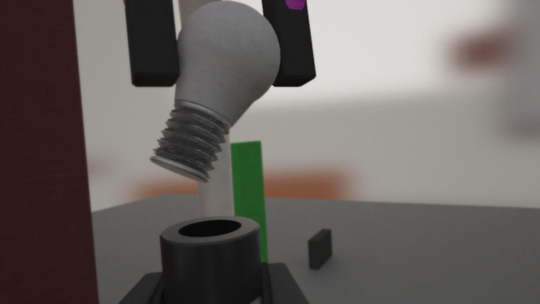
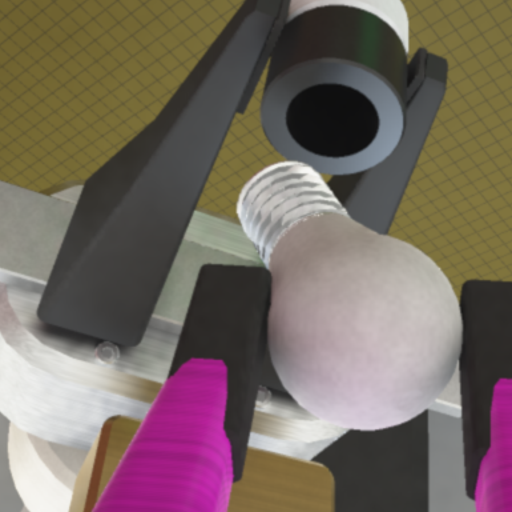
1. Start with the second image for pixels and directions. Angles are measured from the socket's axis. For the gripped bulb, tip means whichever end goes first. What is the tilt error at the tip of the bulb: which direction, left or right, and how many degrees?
Left, 27°
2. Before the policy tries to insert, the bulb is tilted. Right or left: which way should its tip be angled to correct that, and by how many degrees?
Right, 27 degrees
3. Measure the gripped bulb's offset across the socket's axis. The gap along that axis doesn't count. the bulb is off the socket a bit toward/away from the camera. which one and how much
away, 3.6 mm
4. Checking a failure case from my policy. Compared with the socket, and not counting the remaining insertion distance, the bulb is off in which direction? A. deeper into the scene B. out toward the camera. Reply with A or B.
A
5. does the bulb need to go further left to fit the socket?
no
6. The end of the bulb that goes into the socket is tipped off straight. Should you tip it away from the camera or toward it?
toward
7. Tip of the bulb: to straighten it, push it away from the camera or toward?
Toward
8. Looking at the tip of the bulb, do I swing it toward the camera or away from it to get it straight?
Toward
